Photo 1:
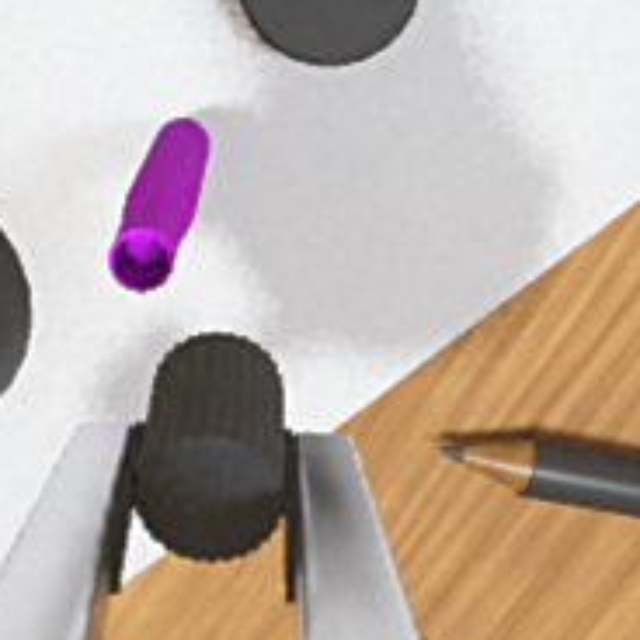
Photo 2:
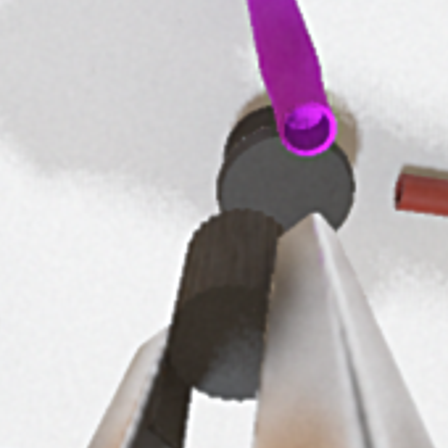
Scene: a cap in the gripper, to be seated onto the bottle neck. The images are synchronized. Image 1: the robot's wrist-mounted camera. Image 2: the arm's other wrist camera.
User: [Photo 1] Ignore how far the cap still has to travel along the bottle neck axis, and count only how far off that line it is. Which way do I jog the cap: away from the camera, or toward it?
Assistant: toward

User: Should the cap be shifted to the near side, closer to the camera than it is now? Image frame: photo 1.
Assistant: Yes

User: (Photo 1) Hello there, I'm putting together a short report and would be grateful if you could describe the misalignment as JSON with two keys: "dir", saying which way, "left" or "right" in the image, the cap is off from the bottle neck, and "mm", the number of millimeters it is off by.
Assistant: {"dir": "right", "mm": 15.1}

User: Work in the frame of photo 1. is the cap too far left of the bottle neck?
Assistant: no

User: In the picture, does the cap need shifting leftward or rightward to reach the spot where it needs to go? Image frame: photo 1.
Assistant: It needs shifting leftward.

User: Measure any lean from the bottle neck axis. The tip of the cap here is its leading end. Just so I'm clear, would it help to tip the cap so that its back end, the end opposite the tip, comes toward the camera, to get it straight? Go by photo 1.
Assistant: Yes
